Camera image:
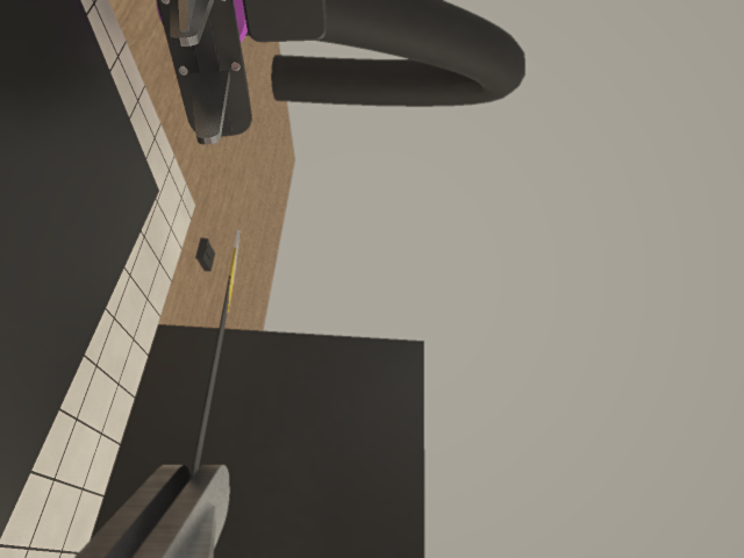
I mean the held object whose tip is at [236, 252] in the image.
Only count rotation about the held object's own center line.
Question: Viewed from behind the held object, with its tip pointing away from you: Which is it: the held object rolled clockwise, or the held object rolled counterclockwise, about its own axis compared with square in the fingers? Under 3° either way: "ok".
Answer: Clockwise
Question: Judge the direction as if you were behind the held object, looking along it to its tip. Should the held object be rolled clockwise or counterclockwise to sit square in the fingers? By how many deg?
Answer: Counterclockwise, 16°
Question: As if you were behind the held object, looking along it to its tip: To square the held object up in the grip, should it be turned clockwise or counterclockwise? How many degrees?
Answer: Counterclockwise, 16°
